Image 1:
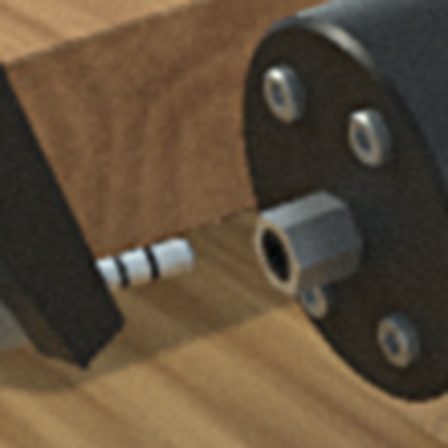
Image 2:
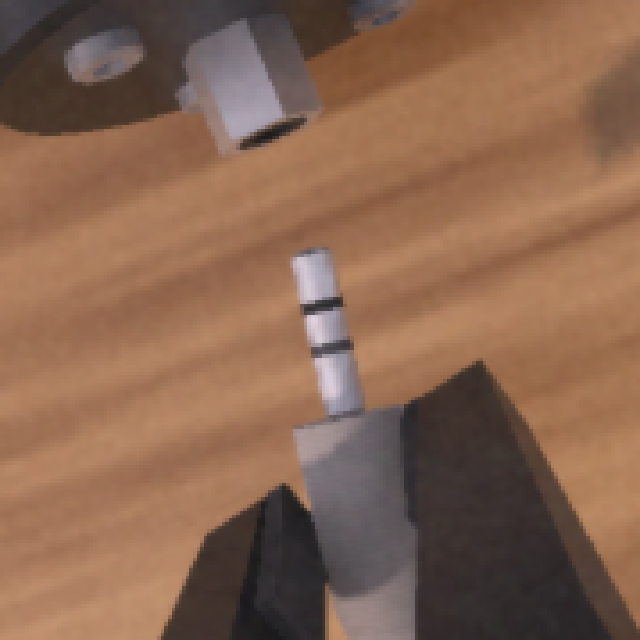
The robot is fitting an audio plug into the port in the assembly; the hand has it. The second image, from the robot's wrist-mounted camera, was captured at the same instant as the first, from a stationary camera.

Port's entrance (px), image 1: [276, 255]
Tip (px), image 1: [190, 253]
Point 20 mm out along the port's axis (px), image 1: [120, 314]
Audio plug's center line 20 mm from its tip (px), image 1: [14, 301]
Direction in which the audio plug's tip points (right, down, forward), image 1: [0.86, -0.31, 0.40]
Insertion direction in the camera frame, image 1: [0.76, -0.38, 0.52]
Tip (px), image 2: [310, 249]
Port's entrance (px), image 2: [272, 133]
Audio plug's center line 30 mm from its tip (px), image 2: [388, 600]
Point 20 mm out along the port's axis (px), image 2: [363, 354]
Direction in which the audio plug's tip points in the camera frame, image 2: [-0.22, -0.97, -0.14]
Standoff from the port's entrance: 10.5 mm
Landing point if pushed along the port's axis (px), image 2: [260, 128]
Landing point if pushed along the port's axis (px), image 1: [271, 223]
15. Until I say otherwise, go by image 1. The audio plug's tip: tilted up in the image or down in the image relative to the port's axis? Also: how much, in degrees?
Down, 5°
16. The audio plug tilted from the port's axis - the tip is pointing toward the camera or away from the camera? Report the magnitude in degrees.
Toward, 9°
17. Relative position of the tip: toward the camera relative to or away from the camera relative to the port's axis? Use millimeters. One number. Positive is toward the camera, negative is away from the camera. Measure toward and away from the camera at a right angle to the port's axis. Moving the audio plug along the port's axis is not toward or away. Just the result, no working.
2.0
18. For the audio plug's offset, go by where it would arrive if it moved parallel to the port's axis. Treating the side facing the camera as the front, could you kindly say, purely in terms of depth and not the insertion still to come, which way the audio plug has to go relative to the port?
Toward the back
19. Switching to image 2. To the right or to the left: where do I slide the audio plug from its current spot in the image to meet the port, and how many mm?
To the right, 0.8 mm
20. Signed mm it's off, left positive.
0.8 mm
